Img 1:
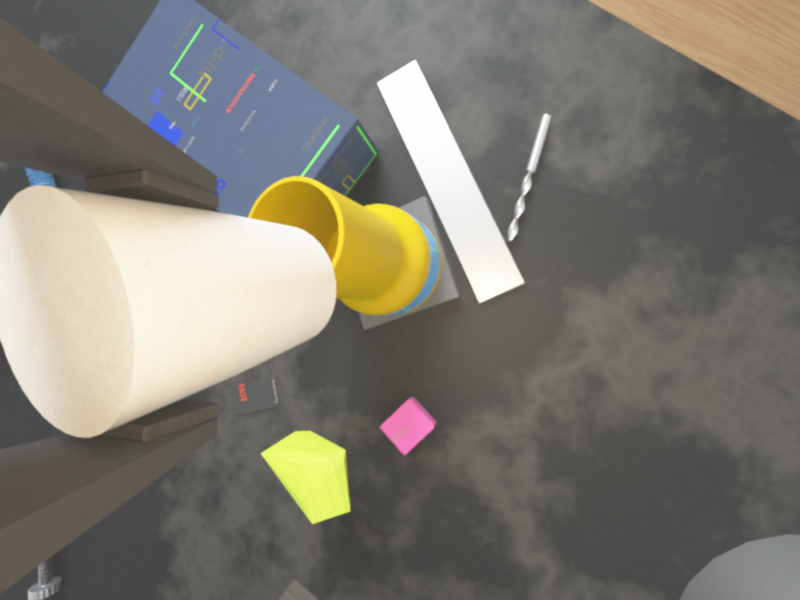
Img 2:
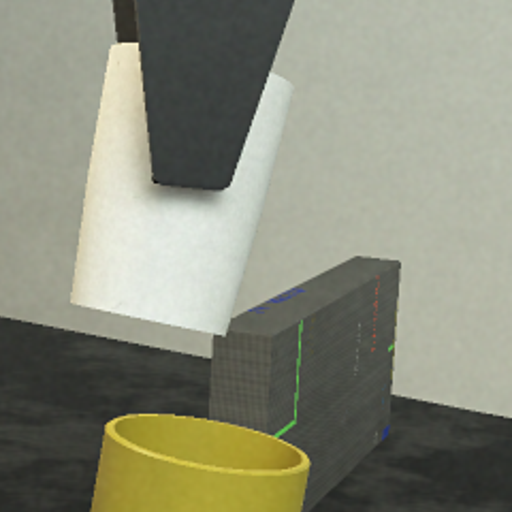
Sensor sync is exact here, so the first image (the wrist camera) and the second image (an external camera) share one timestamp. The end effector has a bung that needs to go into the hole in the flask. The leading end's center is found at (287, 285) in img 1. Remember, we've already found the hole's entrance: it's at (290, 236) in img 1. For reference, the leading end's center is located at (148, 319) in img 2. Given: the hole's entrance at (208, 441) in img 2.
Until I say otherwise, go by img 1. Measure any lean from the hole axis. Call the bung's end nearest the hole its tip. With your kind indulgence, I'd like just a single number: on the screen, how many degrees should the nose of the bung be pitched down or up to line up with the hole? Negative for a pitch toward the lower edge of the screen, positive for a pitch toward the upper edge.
-9°
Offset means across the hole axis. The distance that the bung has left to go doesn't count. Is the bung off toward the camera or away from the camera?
toward the camera
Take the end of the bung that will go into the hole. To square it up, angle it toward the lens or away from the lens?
Away from the lens
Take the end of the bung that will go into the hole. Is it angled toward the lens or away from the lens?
Toward the lens
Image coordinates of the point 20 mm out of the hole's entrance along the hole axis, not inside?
(239, 222)
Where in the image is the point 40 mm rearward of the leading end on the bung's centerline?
(103, 309)
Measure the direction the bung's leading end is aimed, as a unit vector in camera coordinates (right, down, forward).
[0.41, -0.14, 0.90]
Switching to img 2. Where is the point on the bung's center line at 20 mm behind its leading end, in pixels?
(172, 209)
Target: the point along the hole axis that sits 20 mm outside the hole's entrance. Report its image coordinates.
(229, 327)
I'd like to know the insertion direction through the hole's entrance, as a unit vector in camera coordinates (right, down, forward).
[-0.18, 0.98, 0.09]
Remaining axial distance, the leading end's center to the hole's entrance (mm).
16.8 mm
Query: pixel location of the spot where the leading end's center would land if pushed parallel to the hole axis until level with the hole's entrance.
(132, 410)
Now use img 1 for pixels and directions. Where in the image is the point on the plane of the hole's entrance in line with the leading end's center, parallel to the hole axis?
(324, 288)
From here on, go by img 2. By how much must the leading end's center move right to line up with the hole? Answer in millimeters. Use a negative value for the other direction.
14.0
